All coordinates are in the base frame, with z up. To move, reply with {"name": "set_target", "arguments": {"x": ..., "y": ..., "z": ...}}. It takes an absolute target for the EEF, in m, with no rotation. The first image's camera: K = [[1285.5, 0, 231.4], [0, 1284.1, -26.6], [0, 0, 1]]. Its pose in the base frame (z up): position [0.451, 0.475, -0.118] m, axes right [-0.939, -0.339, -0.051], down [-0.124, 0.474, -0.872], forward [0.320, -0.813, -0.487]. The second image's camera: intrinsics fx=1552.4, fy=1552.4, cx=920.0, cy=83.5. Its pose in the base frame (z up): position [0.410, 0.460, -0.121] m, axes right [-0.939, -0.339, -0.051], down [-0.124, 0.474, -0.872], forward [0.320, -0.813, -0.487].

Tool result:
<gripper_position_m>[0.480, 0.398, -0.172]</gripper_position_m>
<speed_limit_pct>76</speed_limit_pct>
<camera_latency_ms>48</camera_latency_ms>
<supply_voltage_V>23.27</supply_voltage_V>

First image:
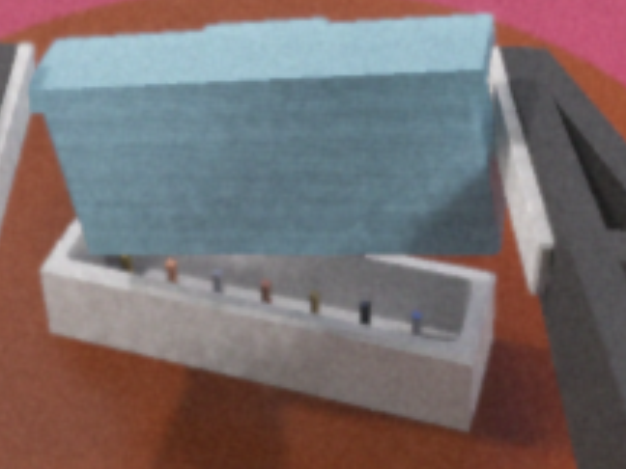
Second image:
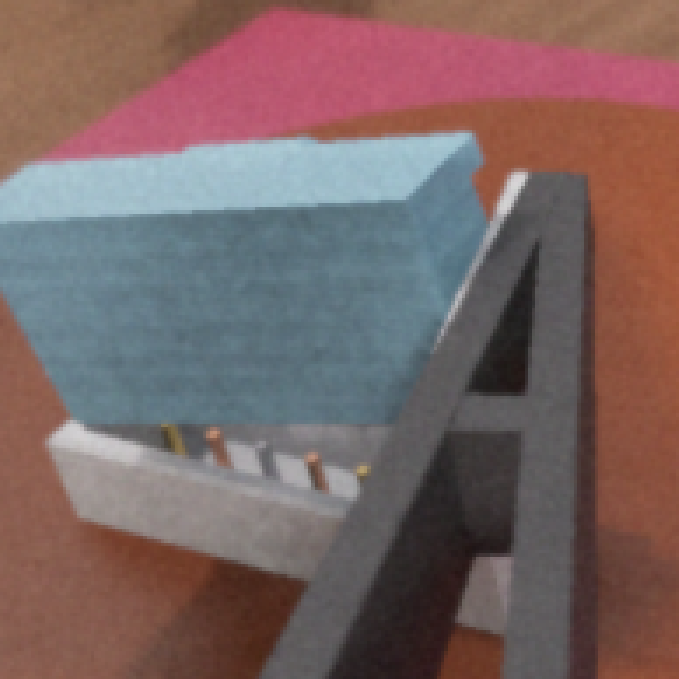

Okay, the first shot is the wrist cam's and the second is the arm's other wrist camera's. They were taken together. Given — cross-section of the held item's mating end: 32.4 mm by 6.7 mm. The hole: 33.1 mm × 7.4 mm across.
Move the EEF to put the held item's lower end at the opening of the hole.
{"name": "set_target", "arguments": {"x": 0.483, "y": 0.396, "z": -0.178}}

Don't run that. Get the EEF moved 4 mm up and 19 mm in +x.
{"name": "set_target", "arguments": {"x": 0.499, "y": 0.398, "z": -0.168}}

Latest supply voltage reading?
23.27 V
